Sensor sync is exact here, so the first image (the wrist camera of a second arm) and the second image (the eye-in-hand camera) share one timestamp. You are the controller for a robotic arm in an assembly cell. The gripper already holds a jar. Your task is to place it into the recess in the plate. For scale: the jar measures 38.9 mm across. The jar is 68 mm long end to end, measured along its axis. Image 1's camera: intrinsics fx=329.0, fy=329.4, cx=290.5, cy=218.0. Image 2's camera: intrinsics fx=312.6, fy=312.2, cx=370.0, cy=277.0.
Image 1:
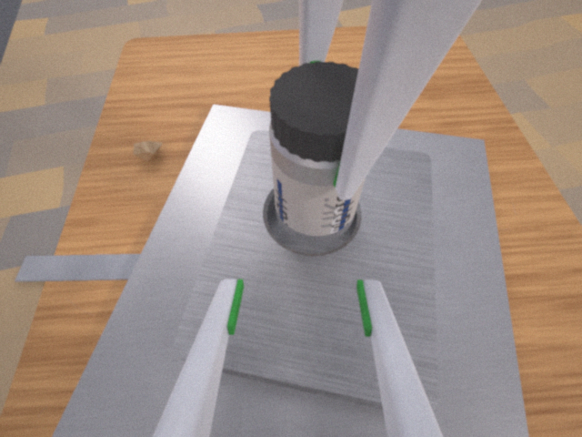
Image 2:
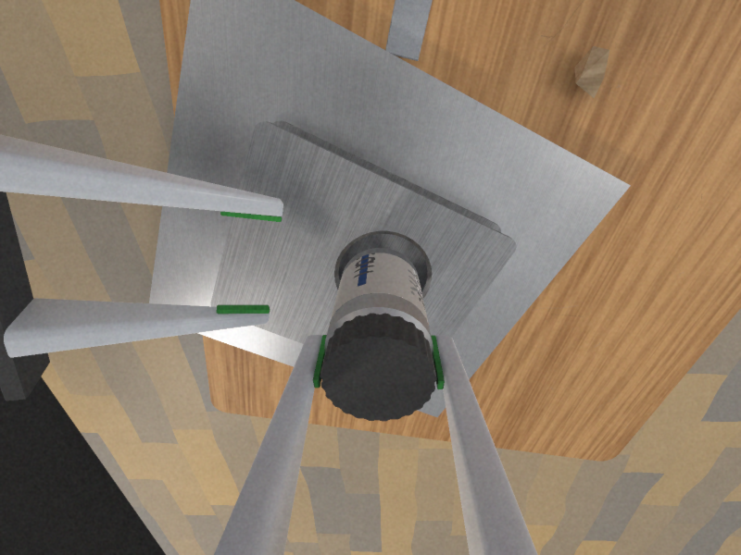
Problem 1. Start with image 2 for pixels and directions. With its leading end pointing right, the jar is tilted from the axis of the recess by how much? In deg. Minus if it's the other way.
0
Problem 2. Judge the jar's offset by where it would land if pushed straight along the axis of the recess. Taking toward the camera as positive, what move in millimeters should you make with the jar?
1 mm
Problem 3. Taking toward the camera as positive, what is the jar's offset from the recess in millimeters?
-1 mm
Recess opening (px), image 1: (312, 211)
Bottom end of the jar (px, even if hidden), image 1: (314, 209)
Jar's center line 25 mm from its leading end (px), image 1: (317, 178)
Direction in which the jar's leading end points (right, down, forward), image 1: [0.01, 0.53, 0.85]
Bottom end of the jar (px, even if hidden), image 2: (379, 281)
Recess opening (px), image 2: (382, 277)
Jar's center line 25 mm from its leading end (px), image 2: (379, 308)
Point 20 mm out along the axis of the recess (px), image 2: (382, 297)
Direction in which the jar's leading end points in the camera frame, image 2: [0.04, -0.46, 0.89]
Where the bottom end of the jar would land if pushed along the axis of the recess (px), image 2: (379, 278)
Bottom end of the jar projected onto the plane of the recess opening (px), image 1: (314, 213)
